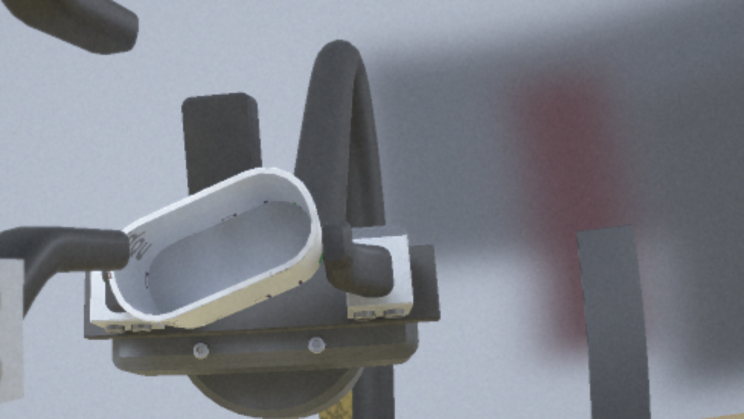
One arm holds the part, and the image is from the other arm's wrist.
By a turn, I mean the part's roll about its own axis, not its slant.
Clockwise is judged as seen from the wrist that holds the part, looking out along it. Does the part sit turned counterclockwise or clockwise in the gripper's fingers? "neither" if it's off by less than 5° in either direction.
clockwise
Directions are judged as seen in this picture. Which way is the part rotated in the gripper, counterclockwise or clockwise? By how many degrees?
counterclockwise, 20°
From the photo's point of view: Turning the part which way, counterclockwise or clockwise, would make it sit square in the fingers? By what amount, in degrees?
clockwise, 20°
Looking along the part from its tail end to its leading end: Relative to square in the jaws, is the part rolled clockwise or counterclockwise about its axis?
clockwise
